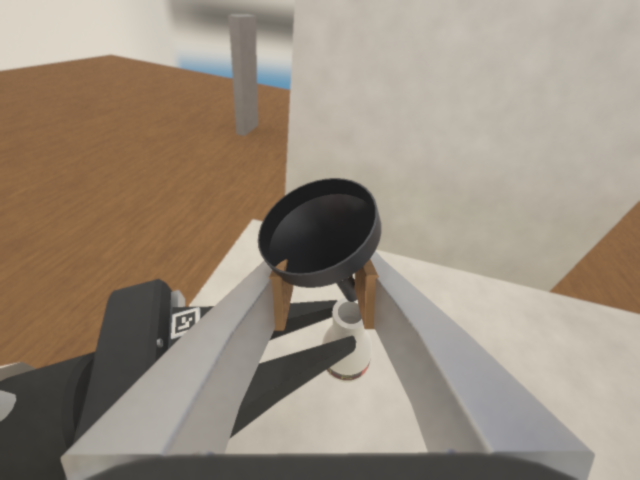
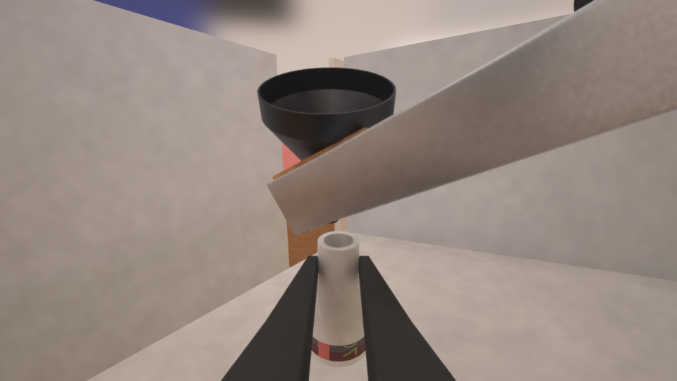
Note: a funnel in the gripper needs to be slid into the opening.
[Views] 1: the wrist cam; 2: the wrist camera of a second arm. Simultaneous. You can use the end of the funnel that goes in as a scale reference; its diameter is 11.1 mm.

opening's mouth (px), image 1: (350, 312)
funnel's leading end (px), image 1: (352, 295)
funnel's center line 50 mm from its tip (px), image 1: (328, 247)
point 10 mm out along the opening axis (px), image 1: (351, 303)
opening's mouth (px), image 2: (338, 240)
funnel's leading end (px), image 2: (330, 217)
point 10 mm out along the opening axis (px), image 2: (338, 223)
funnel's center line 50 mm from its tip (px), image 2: (328, 131)
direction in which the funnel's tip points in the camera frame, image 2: [0.01, 0.80, 0.60]
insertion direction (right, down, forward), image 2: [0.00, 0.95, 0.32]
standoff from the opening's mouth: 1.20 cm
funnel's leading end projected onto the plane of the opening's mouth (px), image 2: (331, 238)
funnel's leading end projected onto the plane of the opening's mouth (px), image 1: (351, 306)

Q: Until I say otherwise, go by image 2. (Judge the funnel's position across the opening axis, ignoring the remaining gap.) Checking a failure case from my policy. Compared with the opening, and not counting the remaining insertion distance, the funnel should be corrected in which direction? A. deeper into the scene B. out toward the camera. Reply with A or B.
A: B

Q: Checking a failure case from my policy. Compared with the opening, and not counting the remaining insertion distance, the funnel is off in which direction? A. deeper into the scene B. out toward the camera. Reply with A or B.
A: A

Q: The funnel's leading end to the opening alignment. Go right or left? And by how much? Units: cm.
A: right, 0.40 cm

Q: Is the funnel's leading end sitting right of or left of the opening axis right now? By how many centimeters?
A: left, 0.40 cm

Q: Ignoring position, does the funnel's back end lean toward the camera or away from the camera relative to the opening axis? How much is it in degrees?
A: toward, 18°

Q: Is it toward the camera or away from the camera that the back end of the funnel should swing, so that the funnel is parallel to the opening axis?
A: away
